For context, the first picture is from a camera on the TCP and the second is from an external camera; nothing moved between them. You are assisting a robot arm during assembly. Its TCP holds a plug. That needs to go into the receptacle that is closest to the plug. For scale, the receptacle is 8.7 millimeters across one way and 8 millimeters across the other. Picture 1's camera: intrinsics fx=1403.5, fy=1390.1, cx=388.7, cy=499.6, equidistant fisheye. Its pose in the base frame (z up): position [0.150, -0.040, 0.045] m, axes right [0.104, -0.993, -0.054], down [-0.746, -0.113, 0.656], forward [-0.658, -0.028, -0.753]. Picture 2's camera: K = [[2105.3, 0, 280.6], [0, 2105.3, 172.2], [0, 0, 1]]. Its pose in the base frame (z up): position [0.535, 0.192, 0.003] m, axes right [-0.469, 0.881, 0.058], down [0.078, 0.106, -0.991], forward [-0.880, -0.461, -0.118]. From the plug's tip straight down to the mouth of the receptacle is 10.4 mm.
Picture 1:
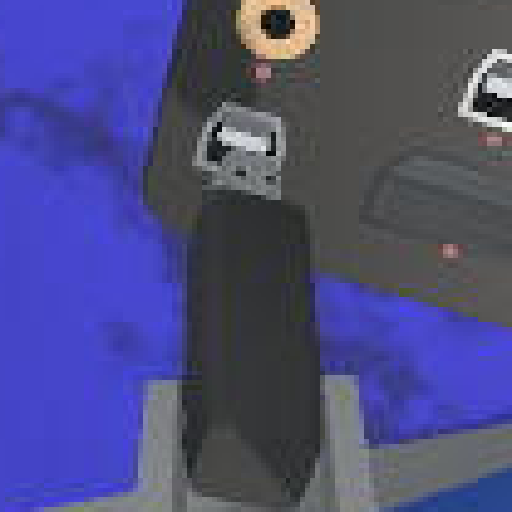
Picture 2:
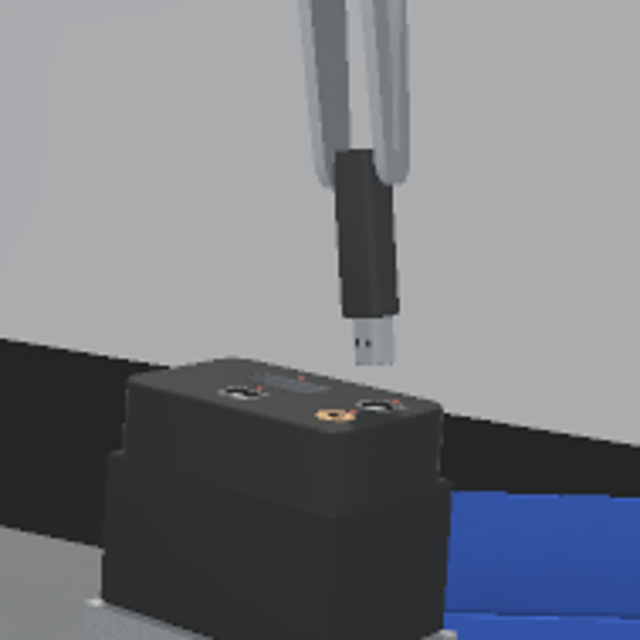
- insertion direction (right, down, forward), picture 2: [-0.06, 0.99, 0.12]
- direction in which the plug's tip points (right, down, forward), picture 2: [0.06, 1.00, 0.02]
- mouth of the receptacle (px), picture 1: [242, 143]
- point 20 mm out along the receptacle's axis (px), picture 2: [384, 326]
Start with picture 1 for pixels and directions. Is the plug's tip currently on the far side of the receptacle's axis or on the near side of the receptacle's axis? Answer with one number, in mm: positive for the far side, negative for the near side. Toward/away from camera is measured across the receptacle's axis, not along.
-1.1
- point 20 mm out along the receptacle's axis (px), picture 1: [218, 219]
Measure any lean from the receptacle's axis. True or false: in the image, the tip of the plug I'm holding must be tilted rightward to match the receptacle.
True
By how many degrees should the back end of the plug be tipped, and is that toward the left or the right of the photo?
9°, toward the left.
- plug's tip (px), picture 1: [246, 177]
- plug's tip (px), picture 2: [373, 364]
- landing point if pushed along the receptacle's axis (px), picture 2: [371, 404]
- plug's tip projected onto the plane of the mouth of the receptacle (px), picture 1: [257, 140]
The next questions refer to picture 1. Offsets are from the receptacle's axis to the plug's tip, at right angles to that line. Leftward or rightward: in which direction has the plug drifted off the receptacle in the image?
Rightward
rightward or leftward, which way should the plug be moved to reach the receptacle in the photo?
leftward
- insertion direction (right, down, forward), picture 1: [0.05, -0.66, 0.75]
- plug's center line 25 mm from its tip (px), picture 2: [367, 263]
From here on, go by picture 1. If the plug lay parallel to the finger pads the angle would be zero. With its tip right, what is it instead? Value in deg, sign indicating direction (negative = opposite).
0
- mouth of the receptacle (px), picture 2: [379, 405]
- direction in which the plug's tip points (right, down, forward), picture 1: [-0.09, -0.69, 0.72]
